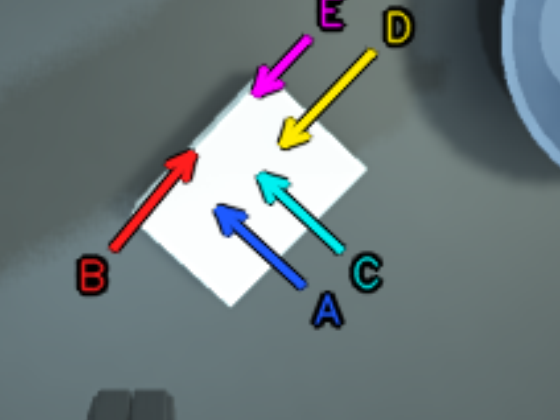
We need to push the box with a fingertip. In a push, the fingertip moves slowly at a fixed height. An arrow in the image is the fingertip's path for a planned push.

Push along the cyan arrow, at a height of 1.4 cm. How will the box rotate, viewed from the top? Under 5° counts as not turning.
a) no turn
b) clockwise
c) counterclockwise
c
